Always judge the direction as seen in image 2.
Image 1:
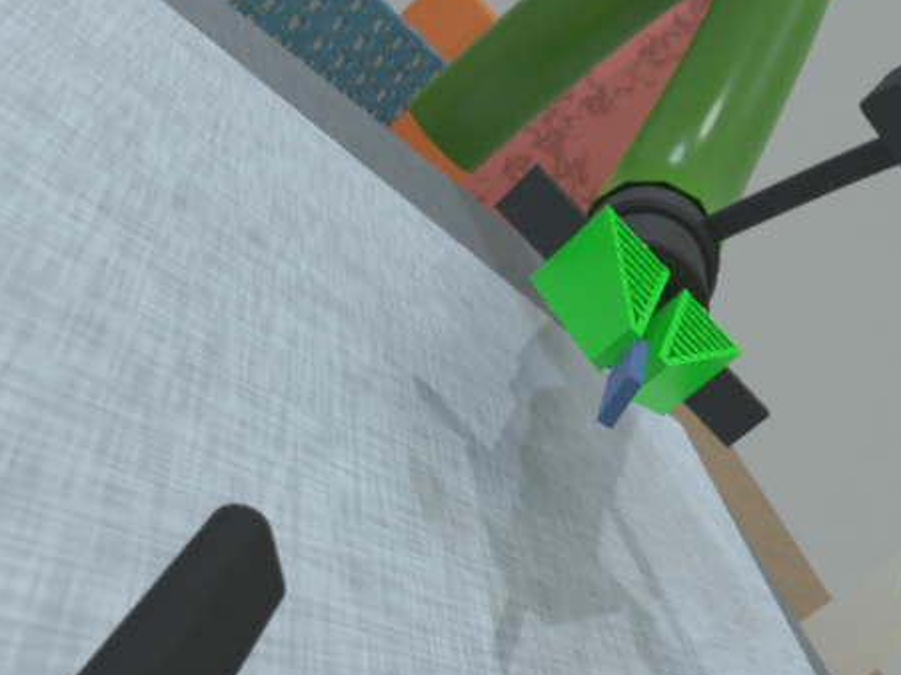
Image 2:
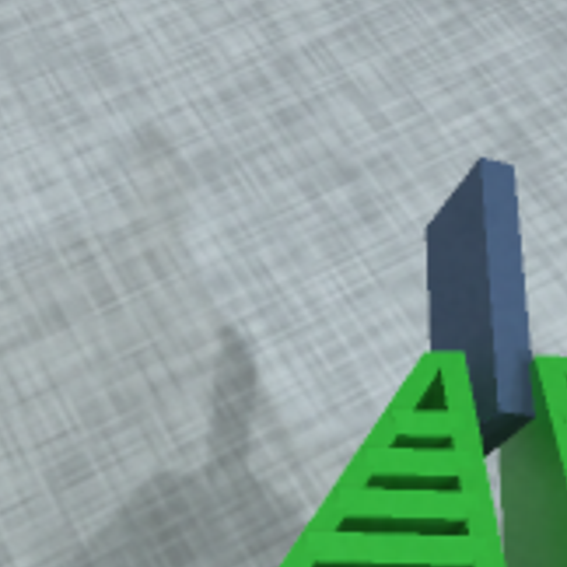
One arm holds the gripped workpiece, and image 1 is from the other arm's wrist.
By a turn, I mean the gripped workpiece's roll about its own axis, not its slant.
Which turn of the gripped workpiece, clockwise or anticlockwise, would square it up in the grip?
anticlockwise
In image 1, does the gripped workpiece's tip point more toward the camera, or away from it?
toward
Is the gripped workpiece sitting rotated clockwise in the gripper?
yes
